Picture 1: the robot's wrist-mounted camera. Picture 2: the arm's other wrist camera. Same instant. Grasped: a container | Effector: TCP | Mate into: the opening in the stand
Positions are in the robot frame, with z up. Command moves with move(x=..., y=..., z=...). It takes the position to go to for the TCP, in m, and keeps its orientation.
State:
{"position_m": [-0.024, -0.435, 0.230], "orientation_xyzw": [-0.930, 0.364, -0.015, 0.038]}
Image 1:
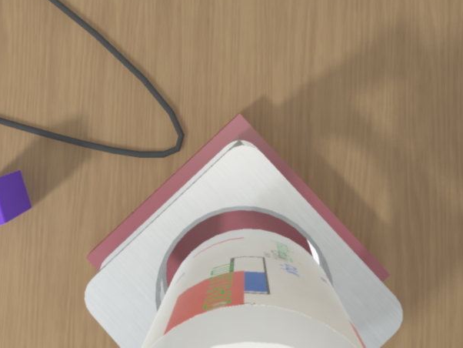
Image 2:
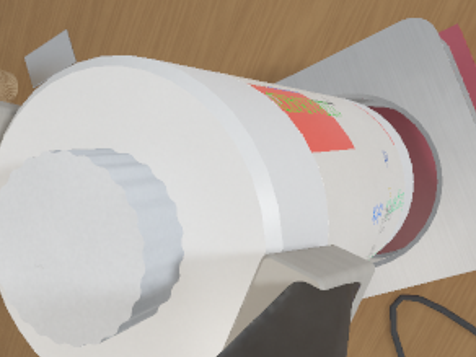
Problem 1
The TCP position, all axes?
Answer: [-0.024, -0.435, 0.230]
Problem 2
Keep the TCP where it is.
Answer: move(x=-0.024, y=-0.435, z=0.230)
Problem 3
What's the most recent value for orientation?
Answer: [-0.930, 0.364, -0.015, 0.038]
